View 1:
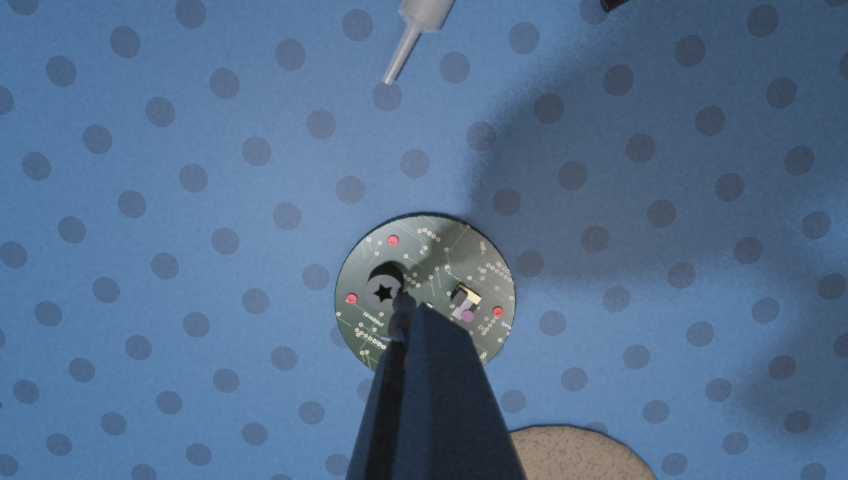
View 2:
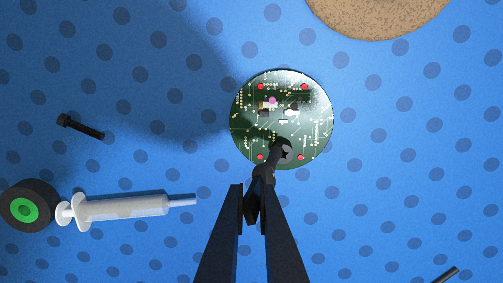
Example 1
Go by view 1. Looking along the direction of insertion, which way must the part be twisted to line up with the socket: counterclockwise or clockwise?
clockwise
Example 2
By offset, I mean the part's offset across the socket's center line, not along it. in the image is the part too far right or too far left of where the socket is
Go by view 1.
too far right
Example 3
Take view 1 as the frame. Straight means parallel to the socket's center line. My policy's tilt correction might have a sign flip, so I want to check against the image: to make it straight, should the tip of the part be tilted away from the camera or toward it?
The tip should be tilted toward the camera.
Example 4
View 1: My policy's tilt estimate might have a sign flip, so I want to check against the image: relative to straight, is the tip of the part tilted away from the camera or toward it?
The tip is tilted away from the camera.
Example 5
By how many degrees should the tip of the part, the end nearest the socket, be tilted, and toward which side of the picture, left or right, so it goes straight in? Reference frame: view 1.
4.8° to the right
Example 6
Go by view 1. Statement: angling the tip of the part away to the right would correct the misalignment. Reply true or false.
true
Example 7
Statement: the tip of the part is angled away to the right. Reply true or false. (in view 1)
false
